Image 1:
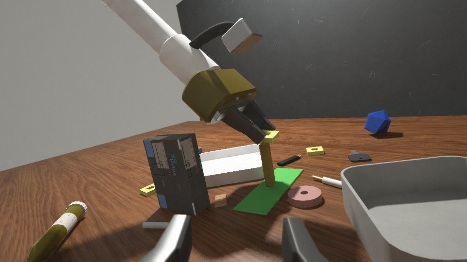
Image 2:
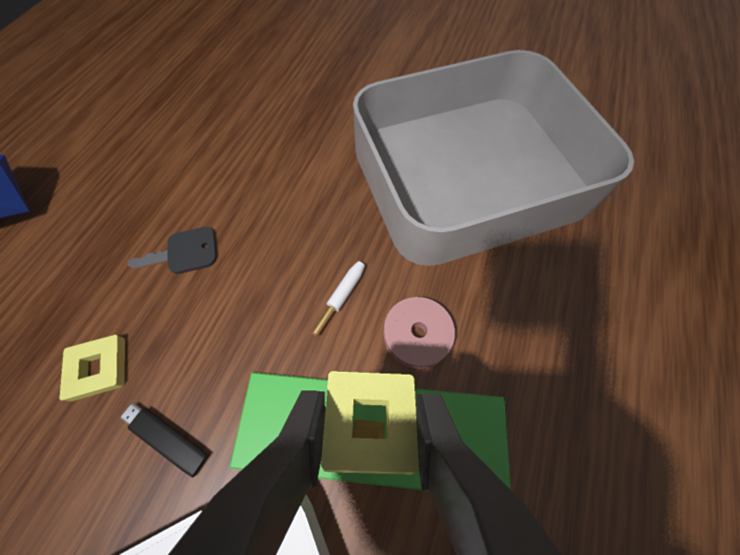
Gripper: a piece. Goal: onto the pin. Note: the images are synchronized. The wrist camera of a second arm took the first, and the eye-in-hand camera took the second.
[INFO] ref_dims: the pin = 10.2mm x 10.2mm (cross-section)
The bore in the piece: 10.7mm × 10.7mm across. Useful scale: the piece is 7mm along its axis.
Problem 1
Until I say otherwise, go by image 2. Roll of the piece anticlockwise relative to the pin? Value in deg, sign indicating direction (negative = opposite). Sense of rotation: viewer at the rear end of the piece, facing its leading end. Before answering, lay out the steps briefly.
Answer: Across its leading end, its midline runs from (325, 421) to (412, 424)
Matched to the pin, that would run from (325, 418) to (412, 427)
So it's rolled about 4° anticlockwise
Answer: +4
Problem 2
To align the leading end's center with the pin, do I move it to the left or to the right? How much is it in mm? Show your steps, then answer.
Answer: Leading end at (369, 423), pin at (367, 438)
Gap along the axis ≈ 5.7 mm
Pushed straight on, it lands at (369, 423)
Its miss has a component of 1.4 px to the right
Scale that way ≈ 3.12 px/mm
Offset = 1.4 / 3.12 = 0.4 mm
Answer: left, 0.4 mm
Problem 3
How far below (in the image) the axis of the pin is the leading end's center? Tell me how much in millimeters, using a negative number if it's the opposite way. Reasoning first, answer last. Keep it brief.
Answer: Leading end at (369, 423), pin at (367, 438)
Gap along the axis ≈ 5.7 mm
Pushed straight on, it lands at (369, 423)
Its miss has a component of 14.6 px toward the top of the picture
Scale that way ≈ 3.44 px/mm
Offset = 14.6 / 3.44 = 4.2 mm
Answer: -4.2
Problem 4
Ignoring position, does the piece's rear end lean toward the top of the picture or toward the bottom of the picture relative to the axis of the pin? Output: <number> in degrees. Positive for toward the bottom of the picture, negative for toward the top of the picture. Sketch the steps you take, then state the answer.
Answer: Leading end at (369, 423)
10 mm back along its center line: (372, 415)
If it were straight, that would be at (369, 422)
The difference has a component of 6.2 px toward the top of the picture
At about 3.85 px/mm, that's 6.2 / 3.85 = 1.6 mm
Its rear end leans asin(1.6 / 10) = 9° that way, so its leading end points toward the bottom of the picture
Answer: -9
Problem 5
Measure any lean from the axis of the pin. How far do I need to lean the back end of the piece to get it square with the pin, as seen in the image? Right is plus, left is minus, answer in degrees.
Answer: -5°
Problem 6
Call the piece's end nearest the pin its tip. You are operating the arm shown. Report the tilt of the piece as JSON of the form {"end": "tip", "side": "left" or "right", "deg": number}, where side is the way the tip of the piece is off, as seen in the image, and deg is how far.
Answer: {"end": "tip", "side": "left", "deg": 5}
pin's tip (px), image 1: (263, 142)
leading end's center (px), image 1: (266, 138)
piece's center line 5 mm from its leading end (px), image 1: (265, 134)
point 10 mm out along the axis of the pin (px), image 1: (262, 135)
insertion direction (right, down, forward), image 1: [0.18, 0.97, 0.18]
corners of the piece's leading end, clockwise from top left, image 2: (329, 377), (409, 381), (414, 474), (321, 471)
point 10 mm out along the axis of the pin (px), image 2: (367, 438)
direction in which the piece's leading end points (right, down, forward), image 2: [-0.07, 0.57, 0.82]
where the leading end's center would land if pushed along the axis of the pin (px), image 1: (266, 142)
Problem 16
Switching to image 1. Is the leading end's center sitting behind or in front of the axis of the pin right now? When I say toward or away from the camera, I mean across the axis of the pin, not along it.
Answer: in front
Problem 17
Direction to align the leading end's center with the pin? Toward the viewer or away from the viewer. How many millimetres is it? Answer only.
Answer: away, 2.1 mm
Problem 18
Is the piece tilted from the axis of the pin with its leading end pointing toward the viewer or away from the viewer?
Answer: away
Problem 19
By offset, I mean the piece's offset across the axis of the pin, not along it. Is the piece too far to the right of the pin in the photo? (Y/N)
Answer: Y
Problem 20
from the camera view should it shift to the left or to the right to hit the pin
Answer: to the left
